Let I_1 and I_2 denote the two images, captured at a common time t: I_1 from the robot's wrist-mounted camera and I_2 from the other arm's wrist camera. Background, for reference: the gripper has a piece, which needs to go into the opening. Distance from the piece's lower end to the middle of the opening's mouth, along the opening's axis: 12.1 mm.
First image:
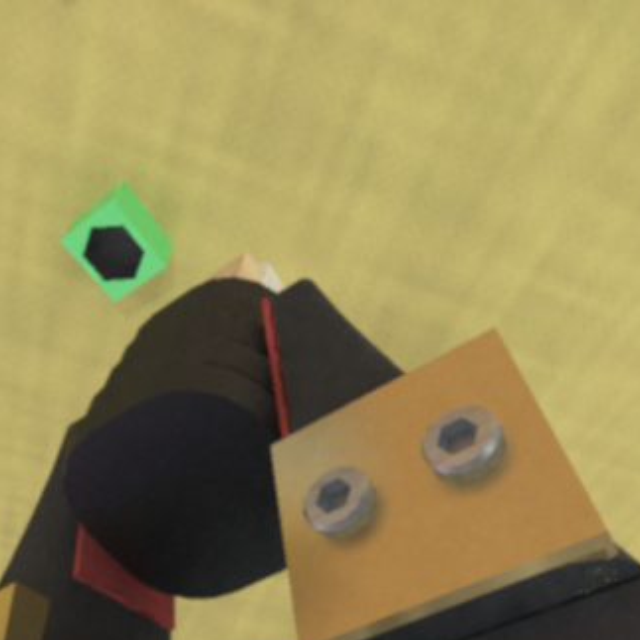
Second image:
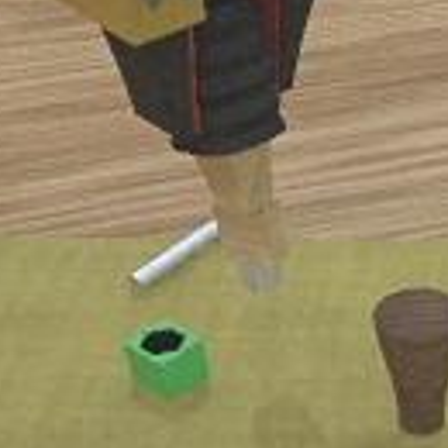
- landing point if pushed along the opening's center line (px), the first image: (257,261)
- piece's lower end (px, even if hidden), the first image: (255,288)
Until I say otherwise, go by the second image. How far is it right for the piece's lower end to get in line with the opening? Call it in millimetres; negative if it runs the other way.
-27.7
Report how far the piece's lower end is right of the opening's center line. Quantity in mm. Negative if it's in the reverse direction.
27.7
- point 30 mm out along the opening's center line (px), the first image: (76,328)
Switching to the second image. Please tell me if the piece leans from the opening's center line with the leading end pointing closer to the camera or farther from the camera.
closer
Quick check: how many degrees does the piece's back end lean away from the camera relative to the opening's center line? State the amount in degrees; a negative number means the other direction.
7
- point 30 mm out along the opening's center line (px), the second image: (136,235)
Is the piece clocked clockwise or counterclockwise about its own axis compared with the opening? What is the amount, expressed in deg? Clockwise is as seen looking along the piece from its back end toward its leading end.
0°
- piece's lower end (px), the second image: (264,283)
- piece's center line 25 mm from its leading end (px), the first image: (240,342)
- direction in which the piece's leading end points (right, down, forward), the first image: [0.08, -0.55, 0.83]
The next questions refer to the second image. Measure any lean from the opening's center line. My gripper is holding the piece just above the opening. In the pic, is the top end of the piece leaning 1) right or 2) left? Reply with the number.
2
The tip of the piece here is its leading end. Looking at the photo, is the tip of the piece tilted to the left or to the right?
To the right.
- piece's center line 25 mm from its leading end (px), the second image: (241,187)
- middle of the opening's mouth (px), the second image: (162,341)
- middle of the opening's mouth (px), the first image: (113,254)
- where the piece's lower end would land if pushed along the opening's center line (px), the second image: (270,324)
